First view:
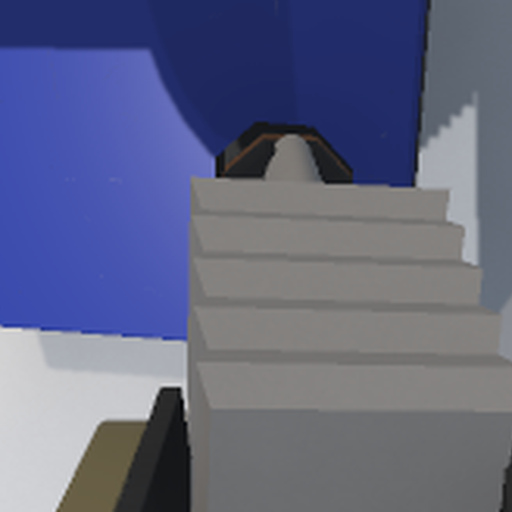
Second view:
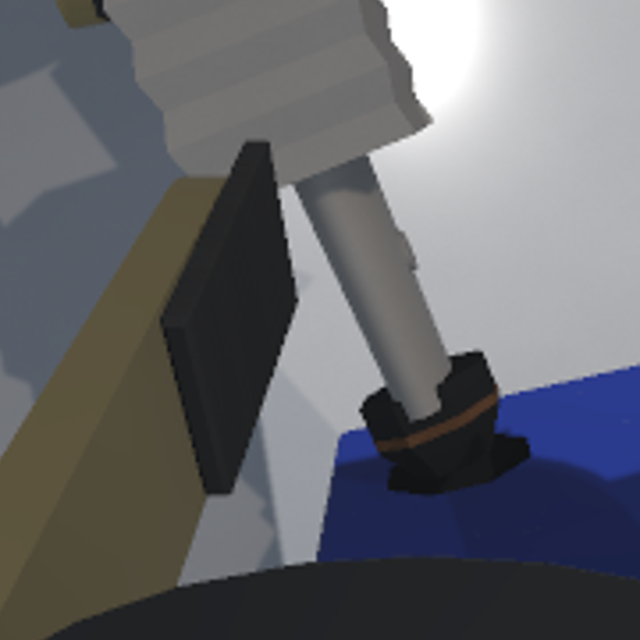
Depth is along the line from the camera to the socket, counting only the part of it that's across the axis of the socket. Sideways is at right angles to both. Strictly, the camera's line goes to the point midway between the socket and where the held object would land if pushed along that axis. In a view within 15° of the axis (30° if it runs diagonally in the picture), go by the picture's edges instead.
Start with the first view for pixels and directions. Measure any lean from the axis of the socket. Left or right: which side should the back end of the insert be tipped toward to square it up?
Left
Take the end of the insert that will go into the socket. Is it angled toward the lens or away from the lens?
Toward the lens
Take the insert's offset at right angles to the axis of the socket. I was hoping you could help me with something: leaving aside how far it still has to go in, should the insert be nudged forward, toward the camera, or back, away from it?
back
